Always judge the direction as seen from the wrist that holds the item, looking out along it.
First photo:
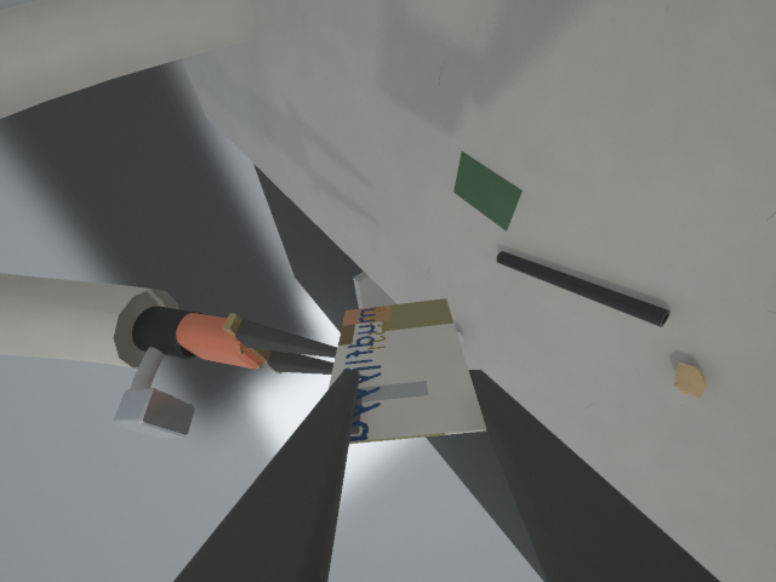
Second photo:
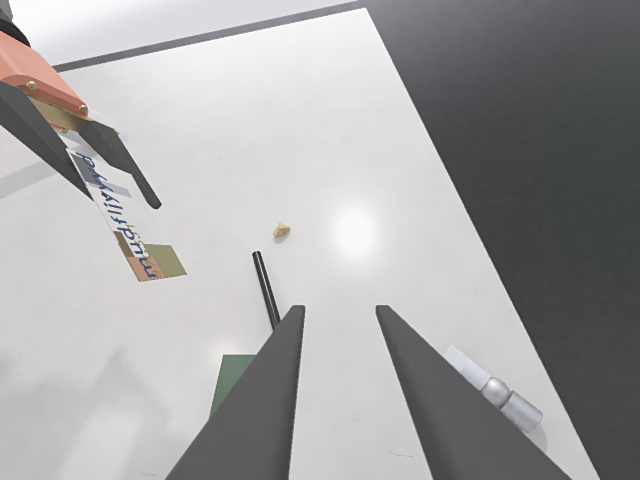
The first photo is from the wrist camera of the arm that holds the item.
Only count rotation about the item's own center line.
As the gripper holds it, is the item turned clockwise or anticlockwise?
Anticlockwise
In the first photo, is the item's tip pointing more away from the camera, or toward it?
Away
